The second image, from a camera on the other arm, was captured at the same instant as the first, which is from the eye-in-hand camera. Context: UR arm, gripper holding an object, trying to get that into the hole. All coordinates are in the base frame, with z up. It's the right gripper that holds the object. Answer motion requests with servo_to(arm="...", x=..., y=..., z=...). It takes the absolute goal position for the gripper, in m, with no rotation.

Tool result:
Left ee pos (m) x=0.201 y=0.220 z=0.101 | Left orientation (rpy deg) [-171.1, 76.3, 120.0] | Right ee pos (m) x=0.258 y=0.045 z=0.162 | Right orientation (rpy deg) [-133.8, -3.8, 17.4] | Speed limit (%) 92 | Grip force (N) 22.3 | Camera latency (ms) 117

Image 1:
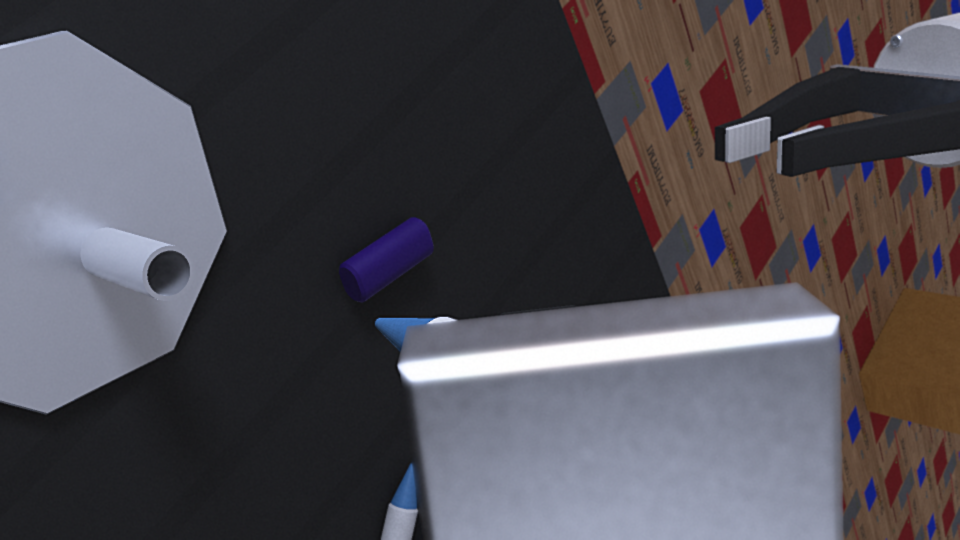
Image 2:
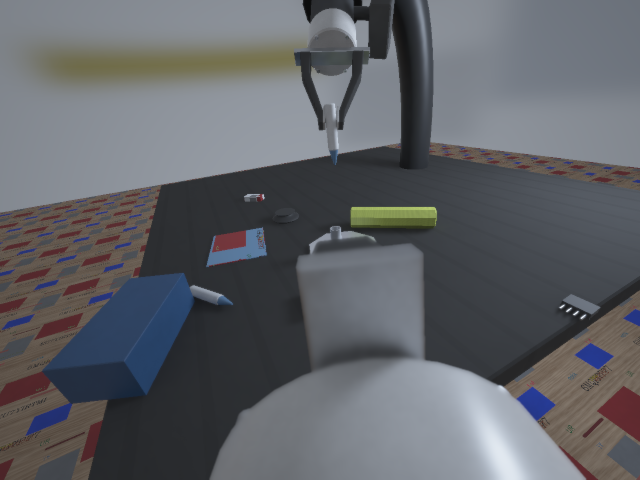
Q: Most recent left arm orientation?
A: [-171.1, 76.3, 120.0]

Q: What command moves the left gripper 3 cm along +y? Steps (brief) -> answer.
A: Now at x=0.201 y=0.220 z=0.101
Move by x=0.000 y=0.030 z=0.000
x: 0.201 + 0.000 = 0.201
y: 0.220 + 0.030 = 0.250
z: 0.101 + 0.000 = 0.101
Answer: servo_to(arm="left", x=0.201, y=0.250, z=0.101)
